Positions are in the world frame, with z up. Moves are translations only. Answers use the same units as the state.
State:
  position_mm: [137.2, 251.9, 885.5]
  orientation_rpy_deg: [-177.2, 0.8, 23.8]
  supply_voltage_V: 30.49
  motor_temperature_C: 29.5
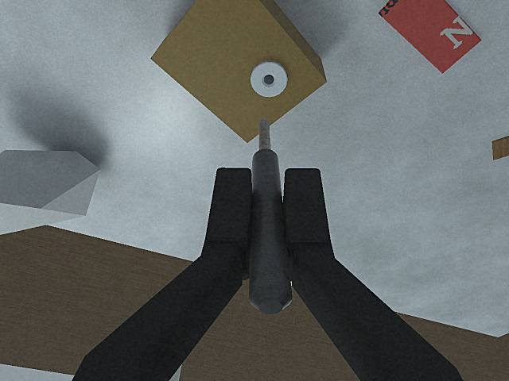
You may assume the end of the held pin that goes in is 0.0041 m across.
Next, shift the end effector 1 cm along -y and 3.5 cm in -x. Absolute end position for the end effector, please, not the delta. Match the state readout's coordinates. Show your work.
Now at [137.2, 251.9, 885.5]
Move by [-35.0, -10.0, 0.0]
x: 137.2 - 35.0 = 102.2
y: 251.9 - 10.0 = 241.9
z: 885.5 + 0.0 = 885.5
Final answer: [102.2, 241.9, 885.5]

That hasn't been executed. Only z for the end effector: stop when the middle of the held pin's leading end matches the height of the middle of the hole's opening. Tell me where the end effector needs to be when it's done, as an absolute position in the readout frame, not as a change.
[137.2, 251.9, 852.7]

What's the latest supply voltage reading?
30.49 V
